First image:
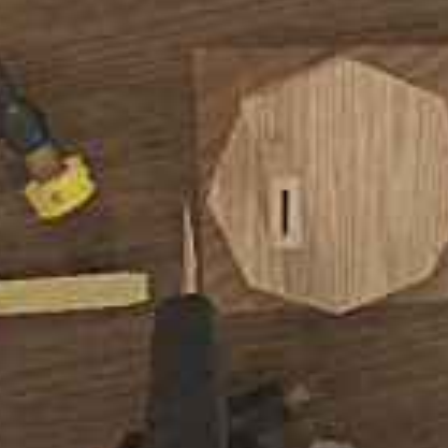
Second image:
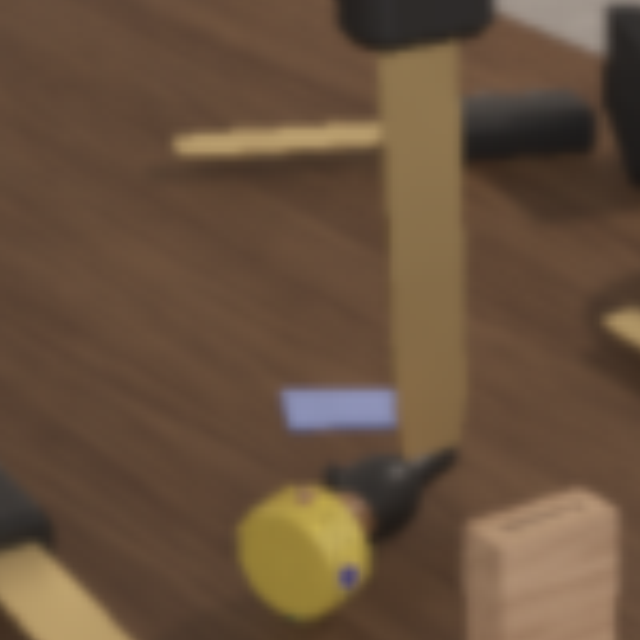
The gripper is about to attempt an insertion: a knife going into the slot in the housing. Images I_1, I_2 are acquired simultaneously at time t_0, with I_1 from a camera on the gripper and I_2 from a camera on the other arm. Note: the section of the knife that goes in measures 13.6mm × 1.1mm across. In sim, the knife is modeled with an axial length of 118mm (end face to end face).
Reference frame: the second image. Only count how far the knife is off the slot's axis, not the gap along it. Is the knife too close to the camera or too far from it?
Too far
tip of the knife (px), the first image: (189, 221)
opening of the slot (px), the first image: (285, 213)
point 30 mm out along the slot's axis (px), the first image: (299, 259)
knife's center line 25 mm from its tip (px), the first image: (189, 260)
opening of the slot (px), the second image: (541, 516)
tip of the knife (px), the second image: (432, 451)
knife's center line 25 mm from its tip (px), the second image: (426, 295)
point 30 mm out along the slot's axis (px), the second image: (541, 321)
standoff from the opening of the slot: 1 mm
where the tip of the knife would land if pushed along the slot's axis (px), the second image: (432, 456)
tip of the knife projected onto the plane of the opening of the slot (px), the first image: (189, 220)
